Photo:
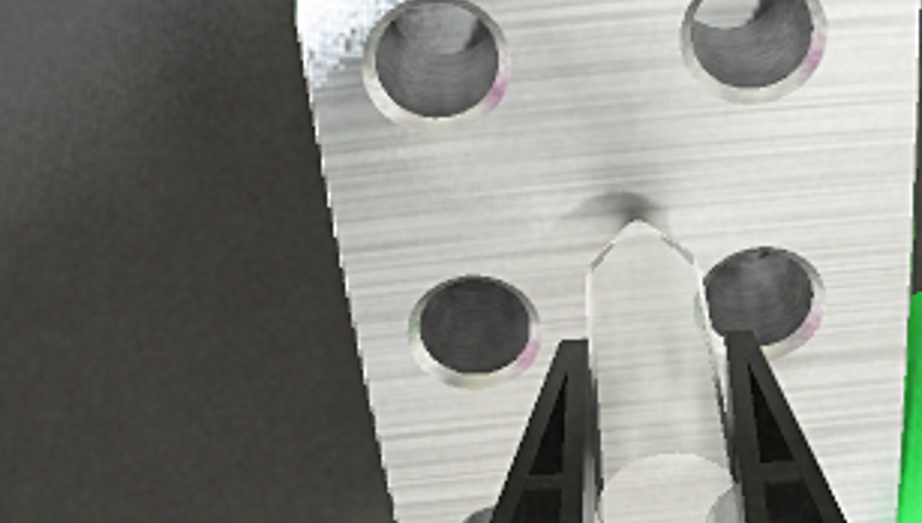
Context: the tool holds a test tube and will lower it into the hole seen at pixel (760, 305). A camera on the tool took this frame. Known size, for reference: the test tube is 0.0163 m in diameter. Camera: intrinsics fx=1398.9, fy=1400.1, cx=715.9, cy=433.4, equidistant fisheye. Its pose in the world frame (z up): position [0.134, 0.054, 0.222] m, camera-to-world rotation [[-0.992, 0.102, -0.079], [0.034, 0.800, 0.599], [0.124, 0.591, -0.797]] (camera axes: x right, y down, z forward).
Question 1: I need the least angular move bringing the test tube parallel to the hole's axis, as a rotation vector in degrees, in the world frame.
[2, -1, 0]

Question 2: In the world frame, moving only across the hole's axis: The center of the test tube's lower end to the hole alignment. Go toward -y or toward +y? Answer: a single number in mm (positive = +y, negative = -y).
15.9

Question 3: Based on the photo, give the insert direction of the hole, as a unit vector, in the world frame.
[0.00, 0.00, -1.00]

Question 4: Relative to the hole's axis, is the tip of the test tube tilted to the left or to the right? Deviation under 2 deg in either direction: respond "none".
none

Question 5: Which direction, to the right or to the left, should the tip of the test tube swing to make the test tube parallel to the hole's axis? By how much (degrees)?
2 deg left

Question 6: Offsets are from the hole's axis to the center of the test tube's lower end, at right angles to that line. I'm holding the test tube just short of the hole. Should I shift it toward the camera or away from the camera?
I should shift it away from the camera.

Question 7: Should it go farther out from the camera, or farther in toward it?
Farther out from the camera, 18.6 mm.

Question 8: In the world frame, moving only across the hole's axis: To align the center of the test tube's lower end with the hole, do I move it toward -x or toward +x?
-x

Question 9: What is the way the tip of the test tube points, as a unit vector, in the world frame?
[-0.02, -0.03, -1.00]

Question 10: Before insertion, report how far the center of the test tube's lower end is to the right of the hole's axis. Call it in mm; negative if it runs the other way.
-15.5

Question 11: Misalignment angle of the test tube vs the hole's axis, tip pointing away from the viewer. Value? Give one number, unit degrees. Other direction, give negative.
-1

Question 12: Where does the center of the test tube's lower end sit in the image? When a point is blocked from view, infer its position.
x=637, y=233

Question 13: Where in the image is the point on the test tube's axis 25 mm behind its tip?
x=648, y=327

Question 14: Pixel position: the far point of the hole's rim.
x=769, y=351

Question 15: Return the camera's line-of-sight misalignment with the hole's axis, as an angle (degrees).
33

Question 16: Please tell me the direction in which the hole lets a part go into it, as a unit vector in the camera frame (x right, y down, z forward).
[-0.12, -0.59, 0.80]

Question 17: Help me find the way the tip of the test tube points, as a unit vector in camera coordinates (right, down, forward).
[-0.10, -0.62, 0.78]

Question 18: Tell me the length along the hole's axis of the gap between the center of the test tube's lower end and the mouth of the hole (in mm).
2.1

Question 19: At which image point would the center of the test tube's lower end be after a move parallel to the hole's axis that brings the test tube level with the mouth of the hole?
x=636, y=226

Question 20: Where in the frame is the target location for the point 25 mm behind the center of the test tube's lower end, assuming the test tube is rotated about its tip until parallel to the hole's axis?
x=652, y=322

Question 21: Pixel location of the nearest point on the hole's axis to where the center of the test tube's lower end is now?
x=762, y=313

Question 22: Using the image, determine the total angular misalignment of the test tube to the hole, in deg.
2
